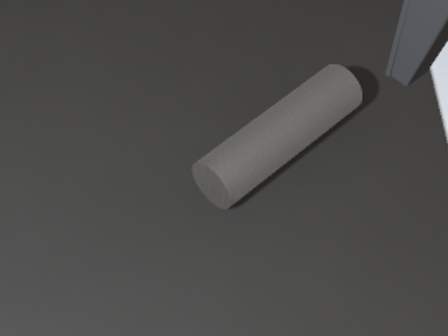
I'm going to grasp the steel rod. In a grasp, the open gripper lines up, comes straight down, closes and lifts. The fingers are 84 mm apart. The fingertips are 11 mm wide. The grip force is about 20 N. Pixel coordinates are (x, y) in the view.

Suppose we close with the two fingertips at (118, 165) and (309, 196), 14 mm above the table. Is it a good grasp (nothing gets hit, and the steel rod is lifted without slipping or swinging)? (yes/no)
no
